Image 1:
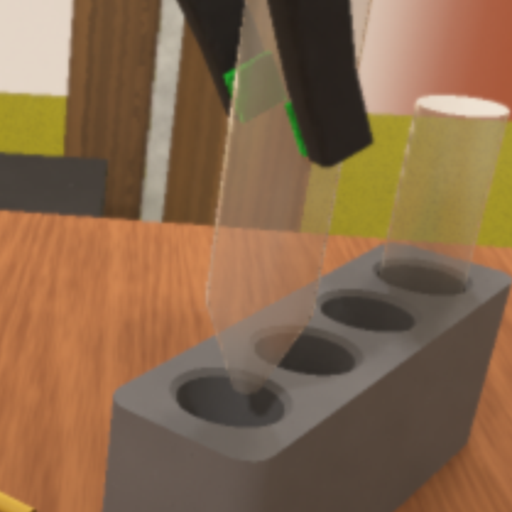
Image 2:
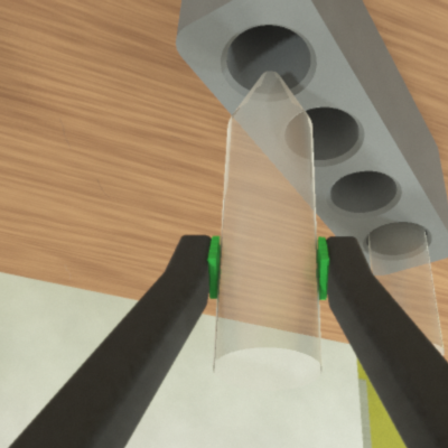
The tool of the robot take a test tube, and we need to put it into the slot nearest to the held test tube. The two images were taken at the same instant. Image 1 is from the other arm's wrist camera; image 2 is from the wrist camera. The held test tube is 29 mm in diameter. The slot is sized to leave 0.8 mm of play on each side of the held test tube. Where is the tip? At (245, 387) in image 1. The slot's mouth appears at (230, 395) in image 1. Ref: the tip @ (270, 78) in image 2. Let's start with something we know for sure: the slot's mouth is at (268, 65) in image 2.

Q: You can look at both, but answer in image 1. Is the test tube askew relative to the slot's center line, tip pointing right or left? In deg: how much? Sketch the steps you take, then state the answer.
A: Tip at (245, 387)
50 mm back along its center line: (271, 222)
If it were straight, that would be at (271, 222)
The difference has a component of 0.0 px right
At about 3.92 px/mm, that's 0.0 / 3.92 = 0.0 mm
Its rear end leans asin(0.0 / 50) = 0° that way
Final answer: 0°
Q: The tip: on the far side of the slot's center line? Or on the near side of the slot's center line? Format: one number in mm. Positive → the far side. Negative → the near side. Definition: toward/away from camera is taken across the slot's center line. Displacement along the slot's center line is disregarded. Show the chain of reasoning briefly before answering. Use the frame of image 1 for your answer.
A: Image 1: tip at (245, 387), slot at (230, 395)
Image 2: tip at (270, 78), slot at (268, 65)
Let g be the gap along the axis, d the offset away from image 1's camera, and s the offset to the right in image 1
s ≈ 3.7 mm
In image 1 it looks 3.0 mm out along the axis: 0.88 g + 0.48 d = 3.0
In image 2 it looks 0.8 mm across the axis (right is positive): 0.86 d - 0.52 s = 0.8
Solving: g = 1.7 mm, d = 3.2 mm
Final answer: 3.2
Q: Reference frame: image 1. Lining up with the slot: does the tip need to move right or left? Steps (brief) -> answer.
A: Tip at (245, 387), slot at (230, 395)
Gap along the axis ≈ 1.7 mm
Pushed straight in, it lands at (244, 392)
Its miss has a component of 13.4 px right
Scale that way ≈ 3.62 px/mm
Offset = 13.4 / 3.62 = 3.7 mm
Final answer: Left
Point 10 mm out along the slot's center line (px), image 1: (235, 364)
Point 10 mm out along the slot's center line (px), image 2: (268, 84)
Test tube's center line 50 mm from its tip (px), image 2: (269, 184)
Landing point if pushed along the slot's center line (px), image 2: (270, 75)
